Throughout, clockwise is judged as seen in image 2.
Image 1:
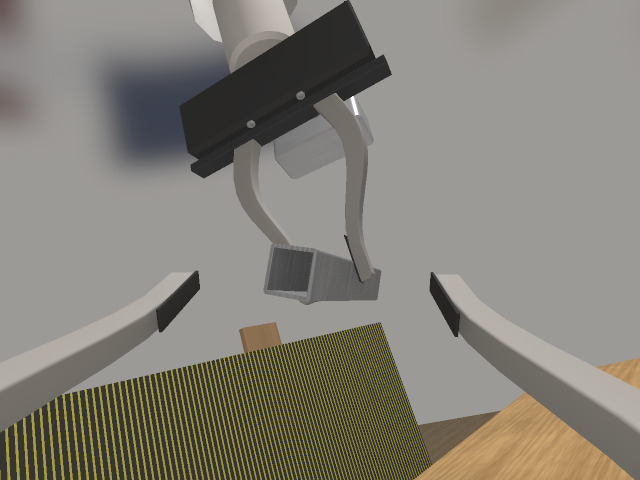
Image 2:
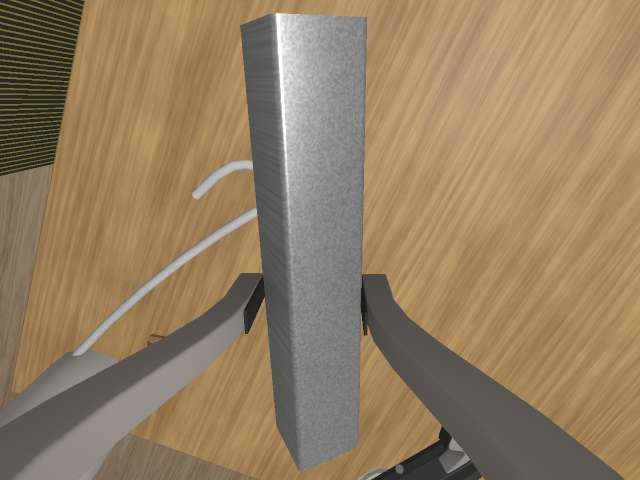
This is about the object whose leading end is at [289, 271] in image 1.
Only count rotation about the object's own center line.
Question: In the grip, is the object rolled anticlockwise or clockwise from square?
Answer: Anticlockwise
